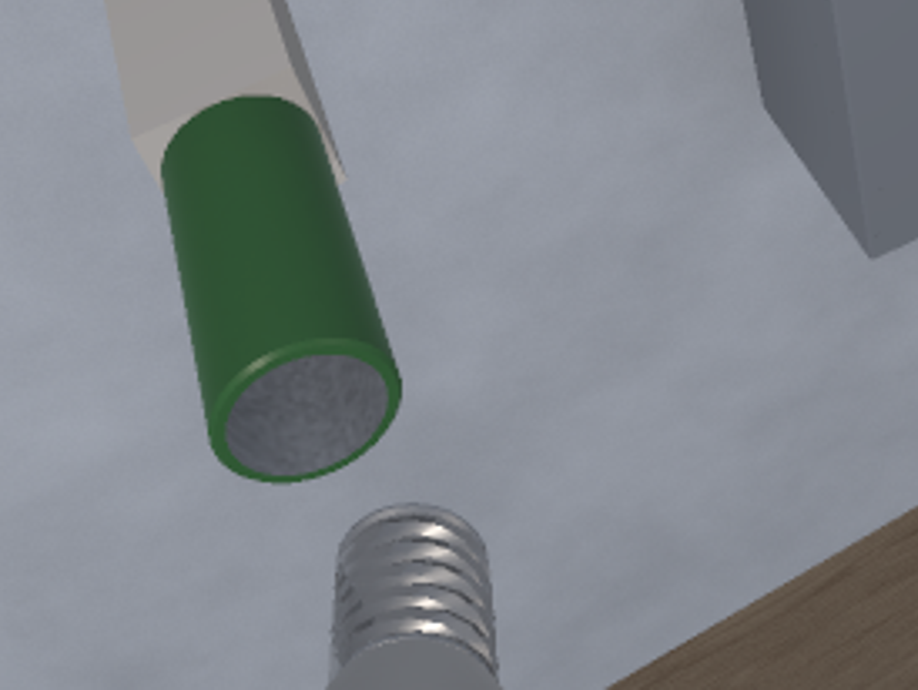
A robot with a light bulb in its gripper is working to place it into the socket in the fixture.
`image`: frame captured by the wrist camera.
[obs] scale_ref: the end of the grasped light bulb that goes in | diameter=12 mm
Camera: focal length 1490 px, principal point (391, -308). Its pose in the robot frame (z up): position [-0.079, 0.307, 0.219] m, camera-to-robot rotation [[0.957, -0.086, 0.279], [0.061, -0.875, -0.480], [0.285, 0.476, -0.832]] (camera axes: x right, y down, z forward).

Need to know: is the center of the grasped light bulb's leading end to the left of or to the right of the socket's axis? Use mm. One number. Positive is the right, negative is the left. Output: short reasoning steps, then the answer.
Leading end at (412, 561), socket at (307, 416)
Gap along the axis ≈ 9.7 mm
Pushed straight in, it lands at (379, 450)
Its miss has a component of 60.1 px to the right
Scale that way ≈ 12.66 px/mm
Offset = 60.1 / 12.66 = 4.7 mm
So: 4.7
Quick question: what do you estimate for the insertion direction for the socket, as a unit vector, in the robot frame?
[0.03, -0.07, -1.00]
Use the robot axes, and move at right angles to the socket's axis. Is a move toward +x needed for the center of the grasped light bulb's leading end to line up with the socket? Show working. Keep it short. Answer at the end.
Move to the right ≈ -4.7 mm, along [0.98, 0.21, 0.01]
Move further from the camera ≈ -6.9 mm, along [0.21, -0.97, 0.08]
x: -4.7 × 0.98 + -6.9 × 0.21 = -6.1 mm
So: No
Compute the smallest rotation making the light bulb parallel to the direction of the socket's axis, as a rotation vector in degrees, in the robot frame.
[9, 16, -1]
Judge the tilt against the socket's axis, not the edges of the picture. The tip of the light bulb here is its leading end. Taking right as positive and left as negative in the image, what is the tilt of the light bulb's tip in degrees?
13°
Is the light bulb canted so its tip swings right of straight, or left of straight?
Right
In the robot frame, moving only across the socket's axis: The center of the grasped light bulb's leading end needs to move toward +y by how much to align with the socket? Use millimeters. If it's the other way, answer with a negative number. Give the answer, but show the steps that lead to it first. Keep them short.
Move to the right ≈ -4.7 mm, along [0.98, 0.21, 0.01]
Move further from the camera ≈ -6.9 mm, along [0.21, -0.97, 0.08]
y: -4.7 × 0.21 + -6.9 × -0.97 = 5.7 mm
So: 5.7
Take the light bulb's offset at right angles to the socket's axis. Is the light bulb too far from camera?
Yes
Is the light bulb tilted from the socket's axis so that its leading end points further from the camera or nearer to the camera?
Further
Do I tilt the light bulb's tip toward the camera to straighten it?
Yes.
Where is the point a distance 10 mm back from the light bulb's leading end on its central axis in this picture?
(413, 681)
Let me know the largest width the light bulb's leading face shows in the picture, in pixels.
151
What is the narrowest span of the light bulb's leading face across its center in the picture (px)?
120
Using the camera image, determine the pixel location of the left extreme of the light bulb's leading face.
(338, 573)
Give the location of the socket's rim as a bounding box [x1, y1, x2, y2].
[225, 354, 387, 475]
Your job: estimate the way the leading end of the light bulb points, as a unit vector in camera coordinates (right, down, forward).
[0.01, -0.28, 0.96]
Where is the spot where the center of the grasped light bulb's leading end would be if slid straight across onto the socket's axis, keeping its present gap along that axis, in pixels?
(336, 527)
